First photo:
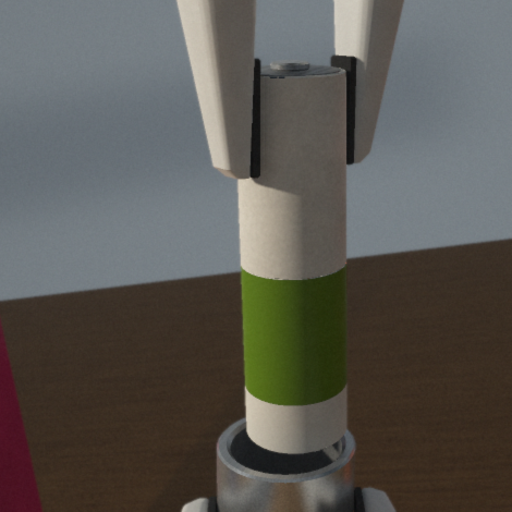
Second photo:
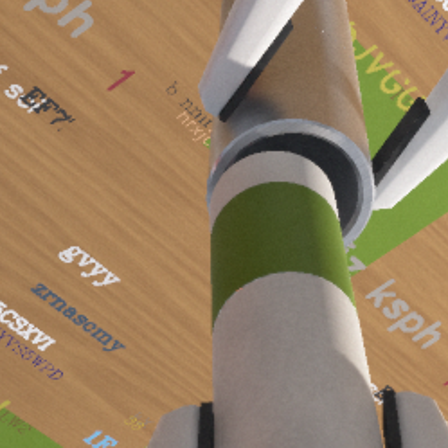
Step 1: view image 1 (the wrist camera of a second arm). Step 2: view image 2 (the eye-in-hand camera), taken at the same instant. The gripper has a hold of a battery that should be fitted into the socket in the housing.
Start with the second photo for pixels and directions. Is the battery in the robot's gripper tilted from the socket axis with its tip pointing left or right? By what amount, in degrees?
left, 3°
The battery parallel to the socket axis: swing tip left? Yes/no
no
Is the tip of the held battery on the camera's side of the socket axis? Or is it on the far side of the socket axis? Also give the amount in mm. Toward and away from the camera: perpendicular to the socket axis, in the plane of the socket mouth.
far side, 0.5 mm
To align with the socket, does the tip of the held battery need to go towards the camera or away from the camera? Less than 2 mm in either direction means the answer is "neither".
neither
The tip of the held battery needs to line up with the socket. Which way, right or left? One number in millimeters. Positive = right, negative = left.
2.8
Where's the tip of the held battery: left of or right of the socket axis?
left
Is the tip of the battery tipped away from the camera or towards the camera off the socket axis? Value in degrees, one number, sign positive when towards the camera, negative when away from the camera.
-1
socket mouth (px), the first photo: (286, 441)
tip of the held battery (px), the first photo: (297, 427)
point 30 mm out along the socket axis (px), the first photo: (288, 282)
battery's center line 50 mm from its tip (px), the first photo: (291, 159)
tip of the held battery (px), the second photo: (272, 205)
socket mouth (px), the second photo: (291, 196)
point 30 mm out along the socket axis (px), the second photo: (295, 318)
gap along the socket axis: 1.7 mm
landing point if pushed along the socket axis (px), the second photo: (272, 199)
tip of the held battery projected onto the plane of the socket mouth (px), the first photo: (297, 435)
